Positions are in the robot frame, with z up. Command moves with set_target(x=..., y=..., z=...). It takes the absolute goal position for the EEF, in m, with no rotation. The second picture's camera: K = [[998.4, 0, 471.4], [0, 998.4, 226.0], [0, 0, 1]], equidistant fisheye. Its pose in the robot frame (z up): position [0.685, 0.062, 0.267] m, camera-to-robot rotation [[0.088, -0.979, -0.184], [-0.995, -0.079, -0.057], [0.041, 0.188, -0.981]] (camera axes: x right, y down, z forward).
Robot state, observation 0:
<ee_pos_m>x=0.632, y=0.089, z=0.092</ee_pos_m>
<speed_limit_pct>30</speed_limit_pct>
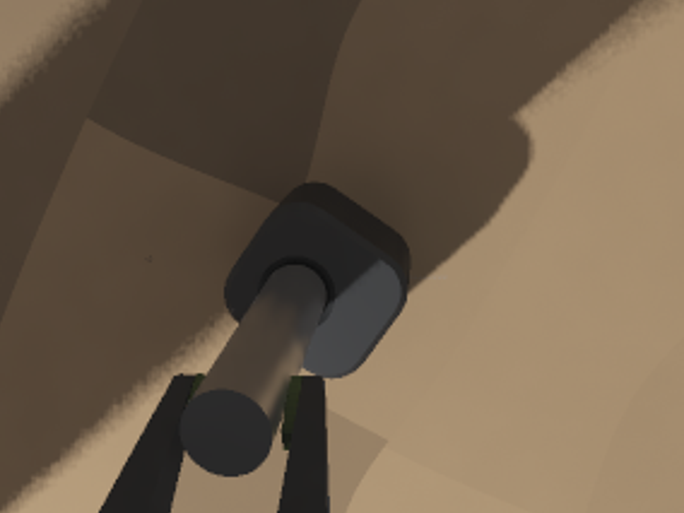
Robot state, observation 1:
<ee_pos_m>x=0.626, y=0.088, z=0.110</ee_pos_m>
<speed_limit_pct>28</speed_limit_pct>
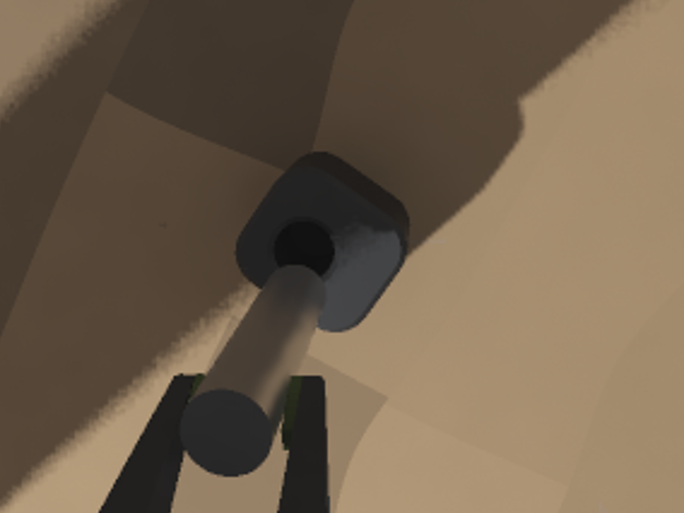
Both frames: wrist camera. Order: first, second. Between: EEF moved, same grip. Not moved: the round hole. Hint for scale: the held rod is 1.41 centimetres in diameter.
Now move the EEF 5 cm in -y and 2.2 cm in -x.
set_target(x=0.604, y=0.038, z=0.110)
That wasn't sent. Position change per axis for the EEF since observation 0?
x=-0.006, y=-0.001, z=0.018
